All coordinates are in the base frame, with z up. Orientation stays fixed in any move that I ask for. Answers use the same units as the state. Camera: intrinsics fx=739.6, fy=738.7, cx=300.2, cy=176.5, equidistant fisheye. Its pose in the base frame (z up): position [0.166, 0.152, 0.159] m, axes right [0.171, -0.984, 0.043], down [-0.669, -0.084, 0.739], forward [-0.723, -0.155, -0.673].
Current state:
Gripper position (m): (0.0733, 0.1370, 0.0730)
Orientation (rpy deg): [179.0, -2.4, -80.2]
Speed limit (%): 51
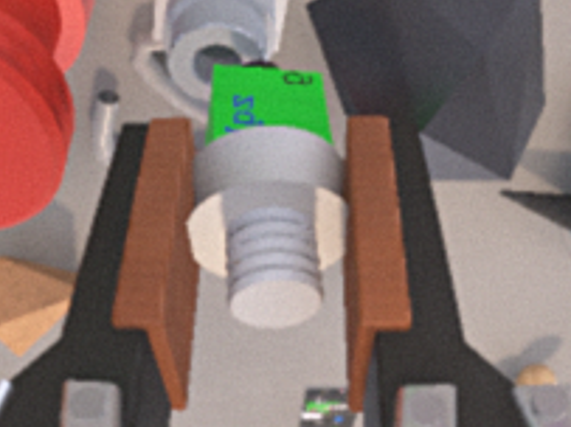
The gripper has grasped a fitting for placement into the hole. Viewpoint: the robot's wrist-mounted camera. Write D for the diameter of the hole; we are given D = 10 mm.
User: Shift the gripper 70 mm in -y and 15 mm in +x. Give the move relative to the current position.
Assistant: (0.0150, -0.0700, 0.0000)

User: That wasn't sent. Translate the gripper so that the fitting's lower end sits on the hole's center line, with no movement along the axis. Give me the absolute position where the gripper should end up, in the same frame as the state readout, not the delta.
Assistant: (0.0719, 0.1453, 0.0730)
